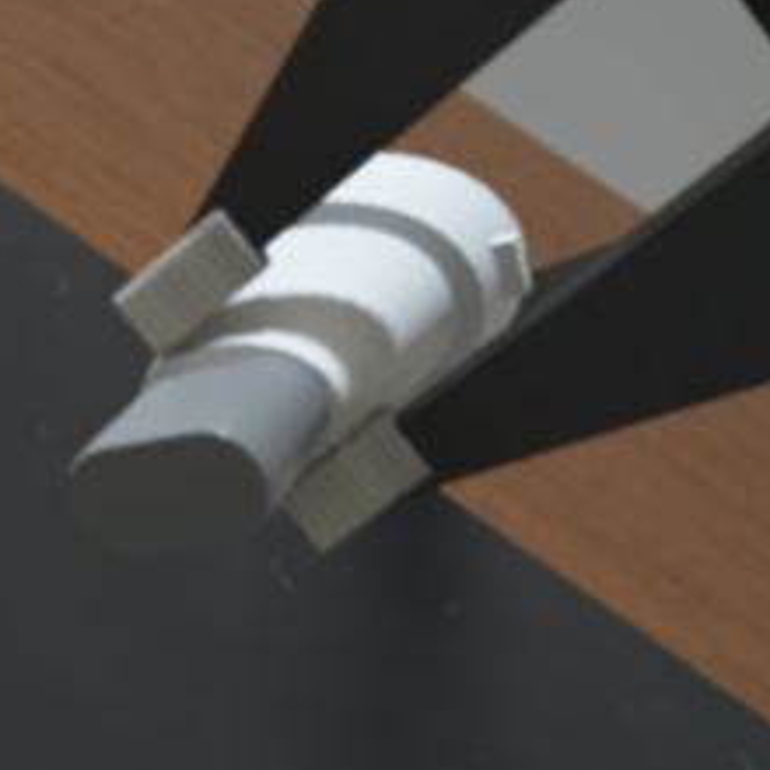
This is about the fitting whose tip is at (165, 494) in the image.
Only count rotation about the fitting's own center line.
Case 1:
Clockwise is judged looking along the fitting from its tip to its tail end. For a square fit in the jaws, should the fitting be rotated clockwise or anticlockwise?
Anticlockwise
